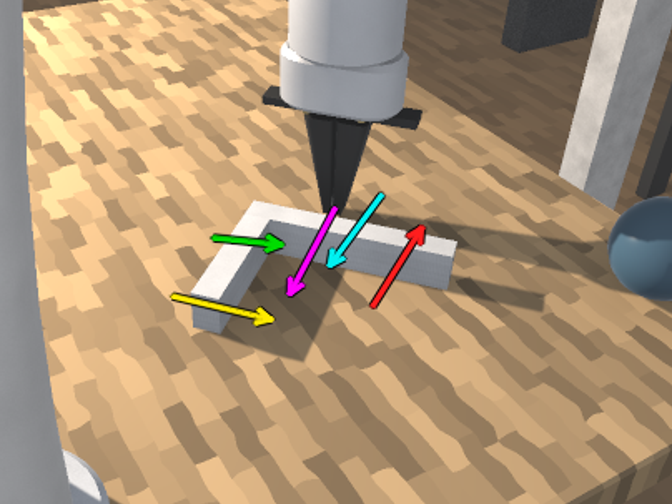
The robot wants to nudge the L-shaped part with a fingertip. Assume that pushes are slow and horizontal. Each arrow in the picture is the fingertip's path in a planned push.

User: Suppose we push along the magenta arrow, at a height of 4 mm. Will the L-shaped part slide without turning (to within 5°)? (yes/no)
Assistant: yes

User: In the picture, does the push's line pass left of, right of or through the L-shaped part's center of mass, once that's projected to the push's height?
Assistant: Through it

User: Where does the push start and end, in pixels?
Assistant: From (334, 208) to (290, 293)
